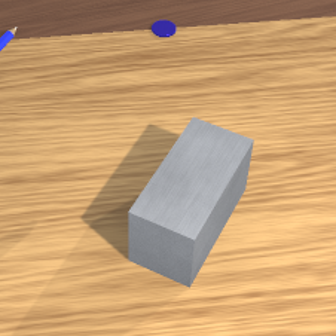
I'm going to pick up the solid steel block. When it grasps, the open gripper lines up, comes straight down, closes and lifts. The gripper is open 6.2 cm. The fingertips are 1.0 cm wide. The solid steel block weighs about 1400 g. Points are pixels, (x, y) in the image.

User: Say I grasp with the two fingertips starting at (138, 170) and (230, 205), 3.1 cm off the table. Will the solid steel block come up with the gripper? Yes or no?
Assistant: Yes
